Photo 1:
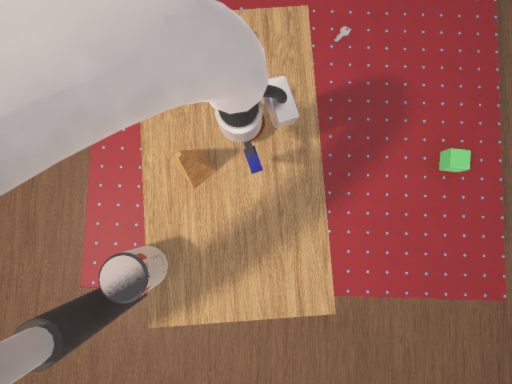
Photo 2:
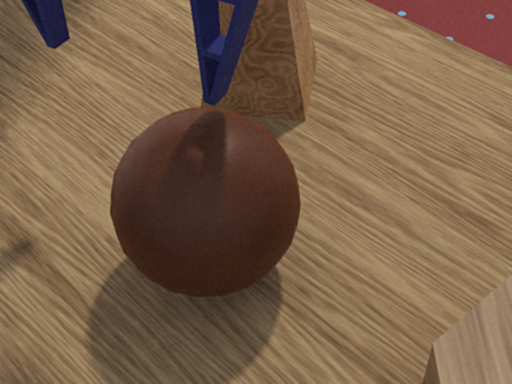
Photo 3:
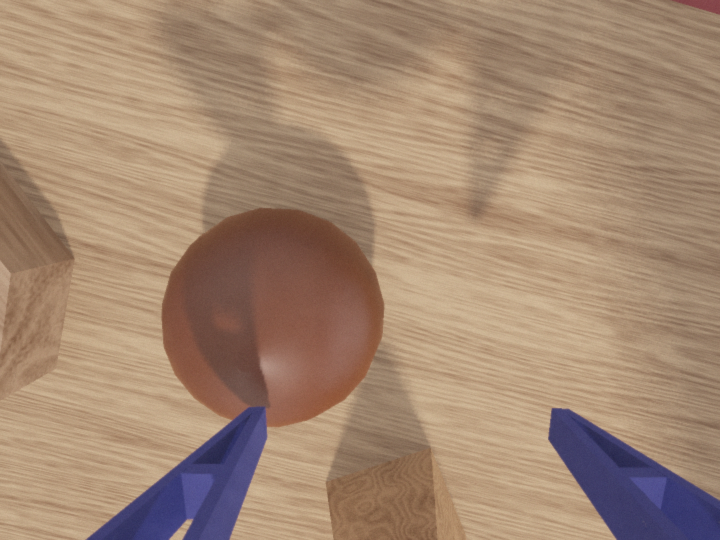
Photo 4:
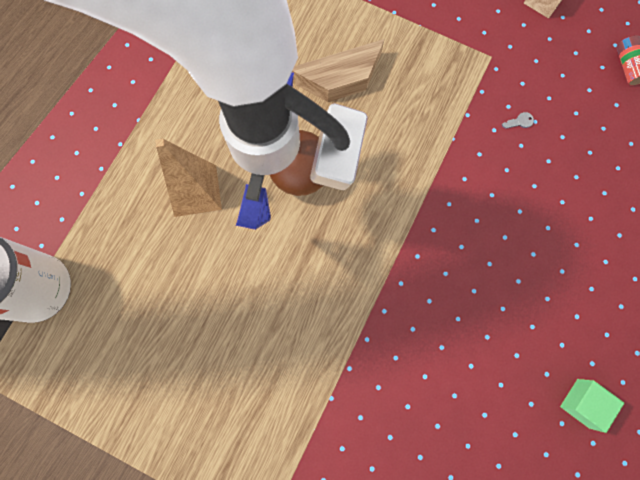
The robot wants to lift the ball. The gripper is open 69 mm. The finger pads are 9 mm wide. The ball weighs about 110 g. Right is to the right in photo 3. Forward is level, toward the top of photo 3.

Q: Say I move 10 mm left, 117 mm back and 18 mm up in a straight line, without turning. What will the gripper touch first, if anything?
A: Nothing
